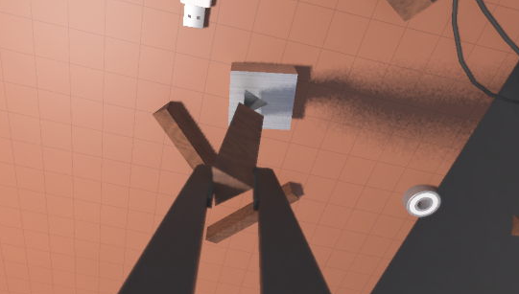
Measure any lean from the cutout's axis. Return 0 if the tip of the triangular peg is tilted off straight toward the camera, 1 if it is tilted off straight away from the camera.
1
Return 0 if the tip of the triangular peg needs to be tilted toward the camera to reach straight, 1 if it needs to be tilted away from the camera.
0
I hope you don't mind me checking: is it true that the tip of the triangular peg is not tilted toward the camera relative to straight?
Yes
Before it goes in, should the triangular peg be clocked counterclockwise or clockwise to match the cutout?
clockwise
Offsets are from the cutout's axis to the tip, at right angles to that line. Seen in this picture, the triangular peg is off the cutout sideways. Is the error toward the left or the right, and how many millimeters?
Toward the left, 2.9 mm
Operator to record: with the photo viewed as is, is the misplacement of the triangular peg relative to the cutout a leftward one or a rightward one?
Leftward
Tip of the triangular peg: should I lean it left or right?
Left.
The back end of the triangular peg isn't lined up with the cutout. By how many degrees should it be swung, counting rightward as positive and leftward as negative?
+5.2°
